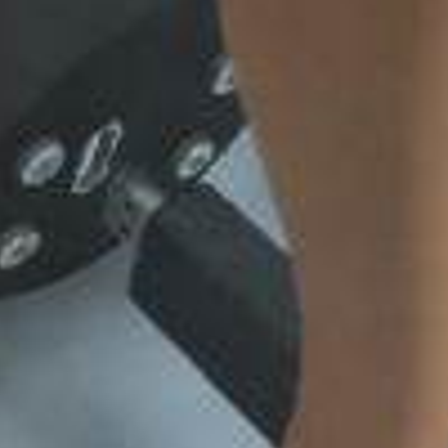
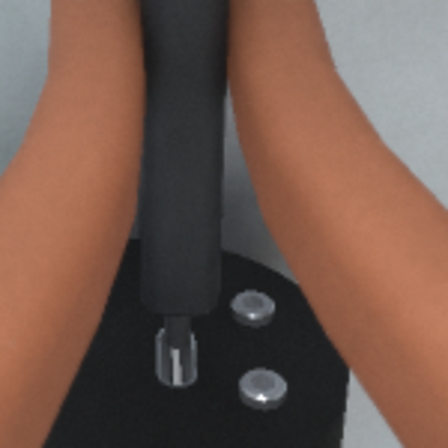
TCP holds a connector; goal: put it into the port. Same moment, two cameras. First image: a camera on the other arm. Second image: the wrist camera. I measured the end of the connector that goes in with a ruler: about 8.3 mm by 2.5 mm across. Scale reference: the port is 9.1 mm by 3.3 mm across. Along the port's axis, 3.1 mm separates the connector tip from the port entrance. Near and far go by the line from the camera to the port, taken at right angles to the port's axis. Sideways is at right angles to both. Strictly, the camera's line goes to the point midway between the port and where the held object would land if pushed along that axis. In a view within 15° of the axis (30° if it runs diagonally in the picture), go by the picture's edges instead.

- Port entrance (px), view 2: [176, 356]
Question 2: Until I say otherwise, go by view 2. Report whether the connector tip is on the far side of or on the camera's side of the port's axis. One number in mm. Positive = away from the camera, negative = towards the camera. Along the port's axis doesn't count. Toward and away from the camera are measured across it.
1.4
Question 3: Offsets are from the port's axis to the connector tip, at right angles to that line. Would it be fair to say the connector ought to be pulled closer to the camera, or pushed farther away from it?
pulled
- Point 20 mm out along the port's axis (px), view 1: [240, 314]
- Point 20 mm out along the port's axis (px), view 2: [182, 191]
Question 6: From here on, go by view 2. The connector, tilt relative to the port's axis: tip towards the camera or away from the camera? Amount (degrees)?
Away, 3 deg
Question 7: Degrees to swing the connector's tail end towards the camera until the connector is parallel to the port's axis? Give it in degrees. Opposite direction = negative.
-3
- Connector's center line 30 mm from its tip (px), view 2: [180, 72]
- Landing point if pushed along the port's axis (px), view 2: [175, 347]
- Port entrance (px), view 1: [96, 158]
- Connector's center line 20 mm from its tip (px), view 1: [267, 339]
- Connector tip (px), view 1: [114, 189]
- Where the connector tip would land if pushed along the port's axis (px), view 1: [93, 167]
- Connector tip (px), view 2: [176, 323]
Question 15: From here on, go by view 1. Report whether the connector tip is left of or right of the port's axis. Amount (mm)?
Left, 0.7 mm
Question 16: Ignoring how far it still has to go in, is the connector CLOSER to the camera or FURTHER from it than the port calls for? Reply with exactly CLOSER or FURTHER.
FURTHER
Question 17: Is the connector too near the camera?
No
